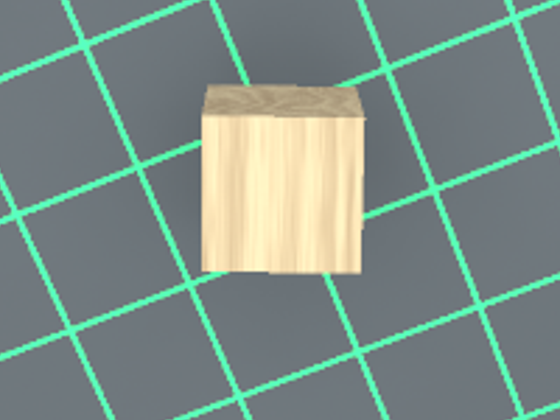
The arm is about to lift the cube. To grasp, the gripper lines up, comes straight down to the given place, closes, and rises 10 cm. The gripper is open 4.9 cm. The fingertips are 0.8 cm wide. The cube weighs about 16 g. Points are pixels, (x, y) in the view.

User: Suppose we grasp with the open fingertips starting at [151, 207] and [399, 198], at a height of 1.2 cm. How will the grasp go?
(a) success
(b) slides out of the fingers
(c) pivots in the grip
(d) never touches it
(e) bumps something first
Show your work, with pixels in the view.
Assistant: Way in: clear.
The fingers overlap it by 1.8 cm from their tips.
Width at the pads: 2.9 cm
Once gripped, the pads press on it head-on.
Weight: about 16 g
Center of mass: [281, 175], 0.6 cm horizontally from the middle of where it's gripped
The pads can hold that.
Answer: a
